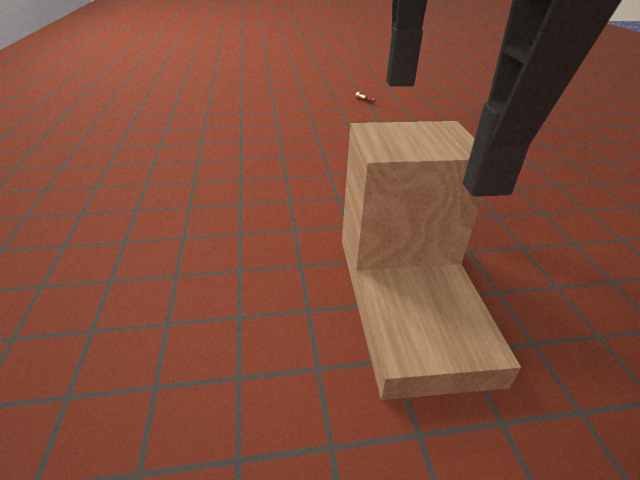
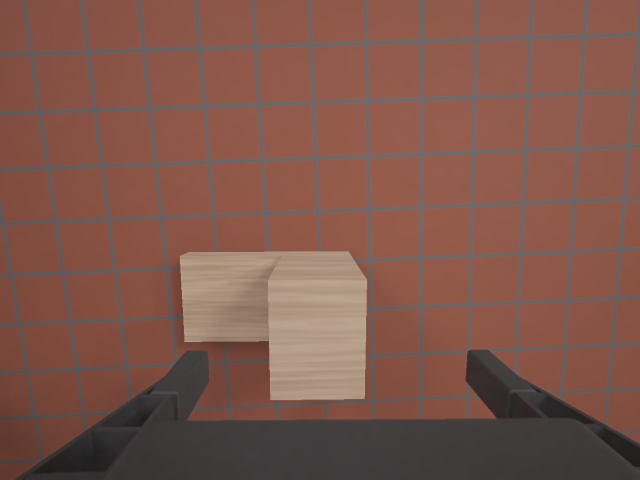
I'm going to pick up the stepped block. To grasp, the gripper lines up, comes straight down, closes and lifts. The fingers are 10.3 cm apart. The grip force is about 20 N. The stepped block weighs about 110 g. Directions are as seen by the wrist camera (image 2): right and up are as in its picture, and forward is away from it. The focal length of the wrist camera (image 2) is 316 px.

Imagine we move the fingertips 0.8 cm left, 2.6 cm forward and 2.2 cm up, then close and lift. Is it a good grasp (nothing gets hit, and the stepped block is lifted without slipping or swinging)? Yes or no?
Yes
